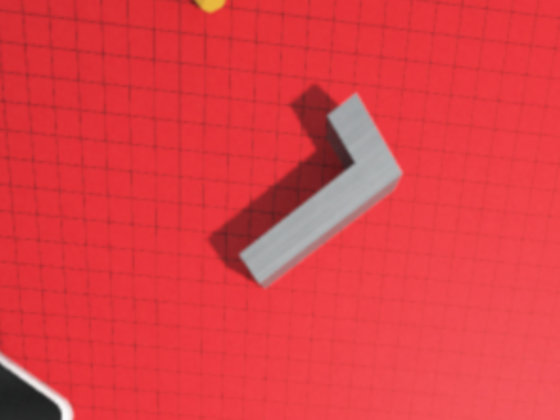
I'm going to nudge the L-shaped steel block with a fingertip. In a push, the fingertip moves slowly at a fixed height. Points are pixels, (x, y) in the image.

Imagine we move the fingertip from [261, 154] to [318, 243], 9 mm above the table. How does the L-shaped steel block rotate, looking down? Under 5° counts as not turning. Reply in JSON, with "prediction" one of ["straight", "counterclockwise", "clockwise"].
{"prediction": "counterclockwise"}
